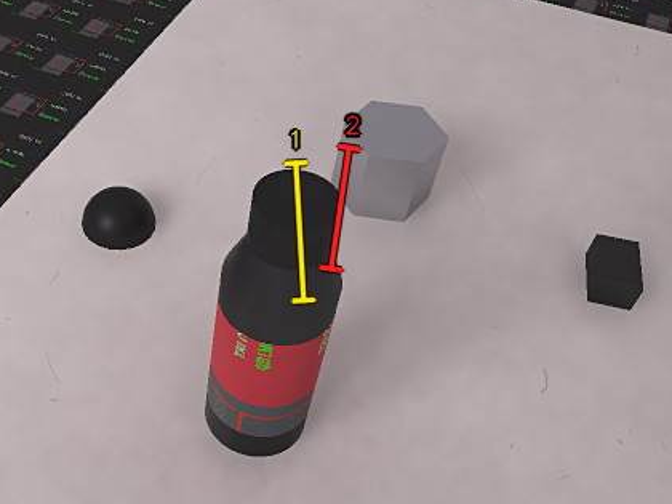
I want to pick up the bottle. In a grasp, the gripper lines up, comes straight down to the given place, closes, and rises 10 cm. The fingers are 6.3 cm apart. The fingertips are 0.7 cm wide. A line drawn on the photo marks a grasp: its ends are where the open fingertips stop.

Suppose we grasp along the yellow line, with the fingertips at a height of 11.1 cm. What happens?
It's held firmly, and lifts cleanly.
